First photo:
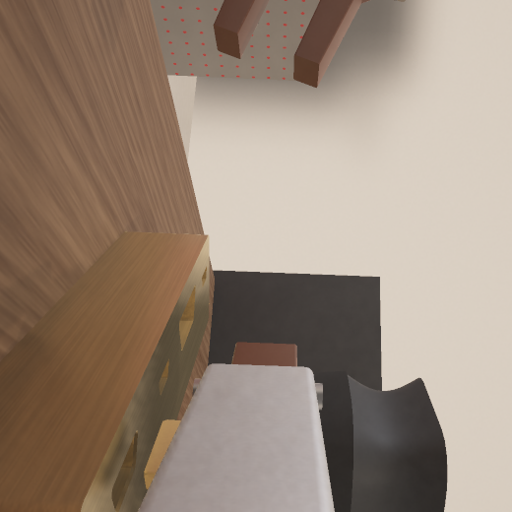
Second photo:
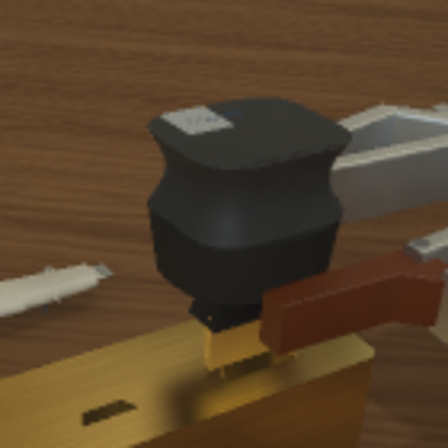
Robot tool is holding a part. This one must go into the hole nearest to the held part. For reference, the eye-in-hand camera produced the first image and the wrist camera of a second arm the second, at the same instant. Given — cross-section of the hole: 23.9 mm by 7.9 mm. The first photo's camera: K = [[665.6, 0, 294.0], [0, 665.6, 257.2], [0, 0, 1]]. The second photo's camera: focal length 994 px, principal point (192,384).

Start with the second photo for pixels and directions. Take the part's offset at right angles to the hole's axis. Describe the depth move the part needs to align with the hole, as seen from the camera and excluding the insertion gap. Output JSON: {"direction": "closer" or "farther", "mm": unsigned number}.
{"direction": "farther", "mm": 4.3}
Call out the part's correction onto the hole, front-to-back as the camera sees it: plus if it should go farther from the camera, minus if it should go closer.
+4.3 mm
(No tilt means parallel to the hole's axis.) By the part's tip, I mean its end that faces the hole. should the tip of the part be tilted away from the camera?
yes
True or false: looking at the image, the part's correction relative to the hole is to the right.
True
